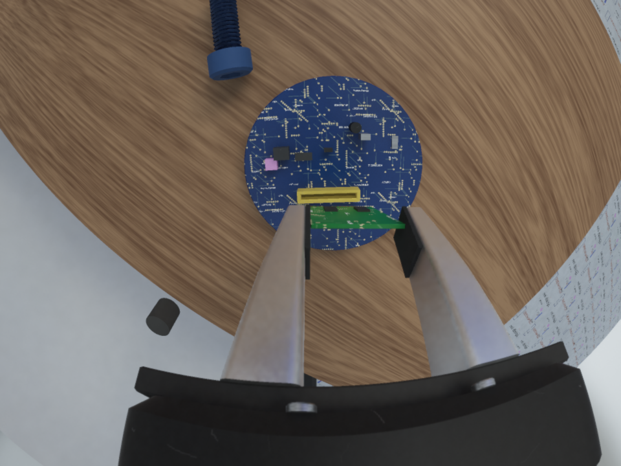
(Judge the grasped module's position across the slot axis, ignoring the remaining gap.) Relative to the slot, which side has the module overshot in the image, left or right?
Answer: Right

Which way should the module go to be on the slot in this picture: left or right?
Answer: left

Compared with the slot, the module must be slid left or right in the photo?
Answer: Left

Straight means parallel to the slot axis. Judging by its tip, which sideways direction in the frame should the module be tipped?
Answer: Right

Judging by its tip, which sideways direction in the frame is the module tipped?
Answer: Left

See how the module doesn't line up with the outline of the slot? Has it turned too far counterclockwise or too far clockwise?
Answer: clockwise

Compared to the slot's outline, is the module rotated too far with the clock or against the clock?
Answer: with

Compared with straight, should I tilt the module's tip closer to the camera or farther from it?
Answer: Closer to the camera.
